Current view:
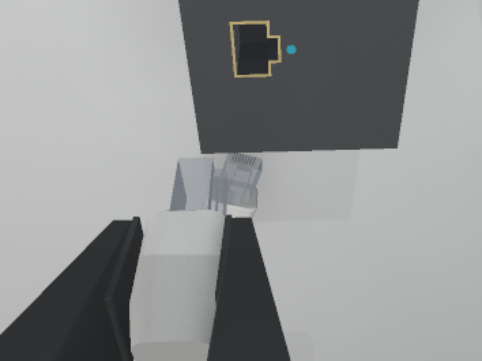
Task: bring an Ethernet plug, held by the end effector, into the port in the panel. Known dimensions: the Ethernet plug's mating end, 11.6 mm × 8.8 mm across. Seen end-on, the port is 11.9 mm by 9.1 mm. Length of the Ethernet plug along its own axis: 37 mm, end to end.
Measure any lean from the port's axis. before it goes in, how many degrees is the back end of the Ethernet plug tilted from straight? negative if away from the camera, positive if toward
-5°

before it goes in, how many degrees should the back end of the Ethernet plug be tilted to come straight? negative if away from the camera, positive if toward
+5°

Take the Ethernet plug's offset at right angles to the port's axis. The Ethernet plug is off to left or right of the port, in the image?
Left

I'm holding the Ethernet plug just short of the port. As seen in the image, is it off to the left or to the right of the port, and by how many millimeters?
To the left, 7.4 mm

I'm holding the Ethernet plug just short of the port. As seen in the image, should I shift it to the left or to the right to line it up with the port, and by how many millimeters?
To the right, 7.4 mm

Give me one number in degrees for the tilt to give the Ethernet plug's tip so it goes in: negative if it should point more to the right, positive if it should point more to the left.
-2°

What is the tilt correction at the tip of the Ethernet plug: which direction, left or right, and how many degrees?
Right, 2°

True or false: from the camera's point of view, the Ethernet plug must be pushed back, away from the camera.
False

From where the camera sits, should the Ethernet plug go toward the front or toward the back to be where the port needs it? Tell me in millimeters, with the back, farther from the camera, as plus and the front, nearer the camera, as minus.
-19.2 mm
